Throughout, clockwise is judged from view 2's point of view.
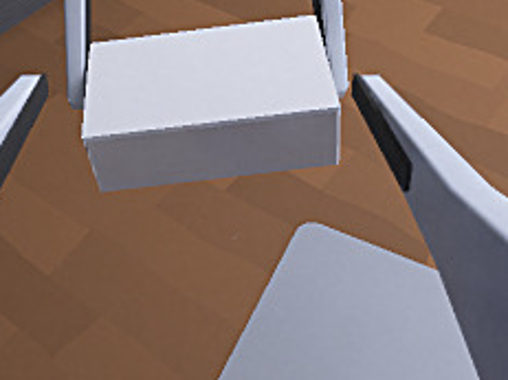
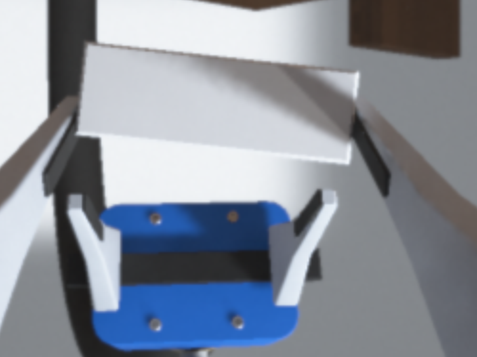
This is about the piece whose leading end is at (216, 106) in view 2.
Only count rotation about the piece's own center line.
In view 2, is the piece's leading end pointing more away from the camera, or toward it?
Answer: Away

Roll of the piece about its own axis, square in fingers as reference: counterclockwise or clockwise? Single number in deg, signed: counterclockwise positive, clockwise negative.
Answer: -6

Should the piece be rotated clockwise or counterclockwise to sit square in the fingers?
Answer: Counterclockwise
